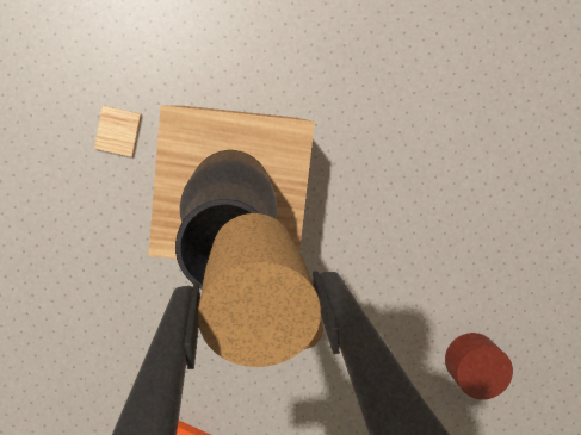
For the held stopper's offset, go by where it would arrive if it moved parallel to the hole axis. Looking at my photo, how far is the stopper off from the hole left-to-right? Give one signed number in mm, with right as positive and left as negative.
+10.4 mm
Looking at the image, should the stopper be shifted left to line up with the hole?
Yes
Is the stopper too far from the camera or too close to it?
Too close to the camera, by 2.5 mm.
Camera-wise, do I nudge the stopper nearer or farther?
farther
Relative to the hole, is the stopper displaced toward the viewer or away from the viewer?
Toward the viewer
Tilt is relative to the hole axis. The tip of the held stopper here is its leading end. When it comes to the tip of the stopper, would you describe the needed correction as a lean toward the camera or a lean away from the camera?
Away
